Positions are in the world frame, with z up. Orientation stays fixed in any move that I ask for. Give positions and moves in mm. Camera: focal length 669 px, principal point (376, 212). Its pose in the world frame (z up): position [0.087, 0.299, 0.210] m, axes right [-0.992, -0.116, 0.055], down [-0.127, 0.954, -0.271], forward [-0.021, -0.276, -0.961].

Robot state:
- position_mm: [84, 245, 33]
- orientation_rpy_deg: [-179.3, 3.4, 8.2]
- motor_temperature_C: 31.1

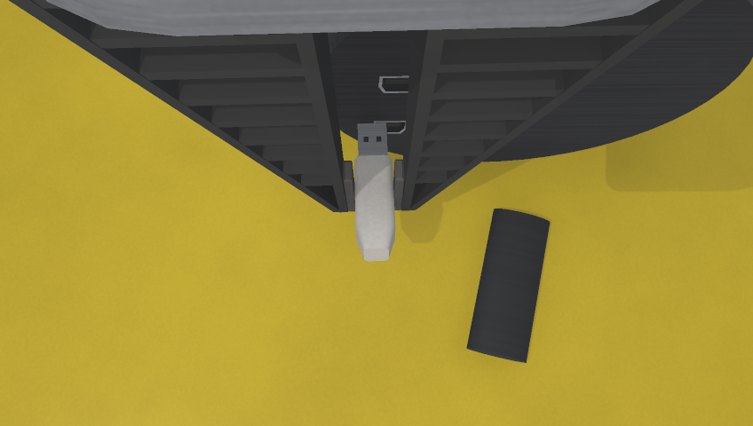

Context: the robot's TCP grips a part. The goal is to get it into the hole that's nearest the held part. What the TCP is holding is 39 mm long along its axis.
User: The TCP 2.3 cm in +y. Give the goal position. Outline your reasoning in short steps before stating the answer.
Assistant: Now at [84, 245, 33]
Move by [0, 23, 0]
x: 84 + 0 = 84
y: 245 + 23 = 268
z: 33 + 0 = 33
Answer: [84, 268, 33]
